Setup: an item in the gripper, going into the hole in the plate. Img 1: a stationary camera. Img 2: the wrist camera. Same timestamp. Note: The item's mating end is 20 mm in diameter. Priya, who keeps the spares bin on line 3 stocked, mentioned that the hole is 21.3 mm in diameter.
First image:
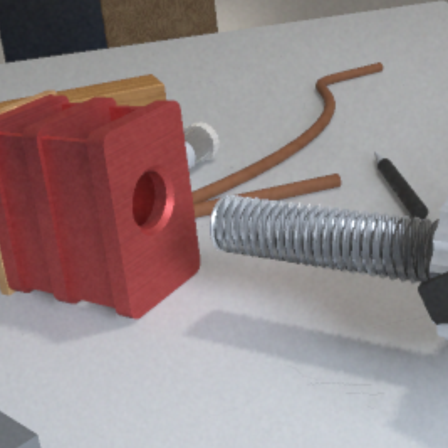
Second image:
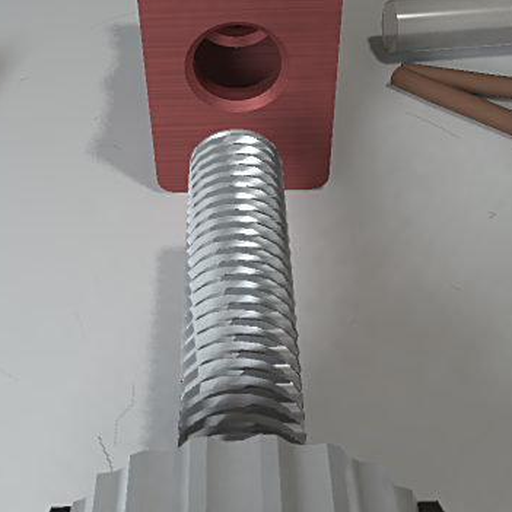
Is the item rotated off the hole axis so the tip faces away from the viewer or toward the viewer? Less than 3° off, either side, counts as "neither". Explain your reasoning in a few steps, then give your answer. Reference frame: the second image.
If it were straight, the item would be seen about 40° from end-on
It's seen about 40° from end-on
Its tail end leans 40 - 40 = 0°
So: neither

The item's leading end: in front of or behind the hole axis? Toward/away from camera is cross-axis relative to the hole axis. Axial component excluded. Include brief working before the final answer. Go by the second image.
The second image: tip at (235, 163), hole at (237, 68)
The first image: tip at (223, 222), hole at (153, 200)
Let g be the gap along the axis, d the offset away from the second image's camera, and s the offset to the right in the second image
s ≈ -0.9 mm
In the second image it looks 19.9 mm out along the axis: 0.54 g + 0.84 d = 19.9
In the first image it looks 24.7 mm out along the axis: 0.81 g + 0.26 d + 0.53 s = 24.7
Solving: g = 29.6 mm, d = 4.7 mm
So: behind

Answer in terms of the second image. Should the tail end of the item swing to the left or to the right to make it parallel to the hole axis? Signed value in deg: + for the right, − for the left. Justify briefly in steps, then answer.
Tip at (235, 163)
50 mm back along its center line: (240, 356)
If it were straight, that would be at (239, 356)
The difference has a component of 0.9 px to the right
At about 6.04 px/mm, that's 0.9 / 6.04 = 0.1 mm
Its tail end leans asin(0.1 / 50) = 0° that way
So: 0
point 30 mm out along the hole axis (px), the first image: (224, 210)
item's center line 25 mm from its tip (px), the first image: (289, 232)
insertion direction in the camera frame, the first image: [-0.82, -0.10, 0.57]
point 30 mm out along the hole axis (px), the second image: (239, 147)
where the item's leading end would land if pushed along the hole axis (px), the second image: (233, 84)
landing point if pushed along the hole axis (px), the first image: (154, 212)
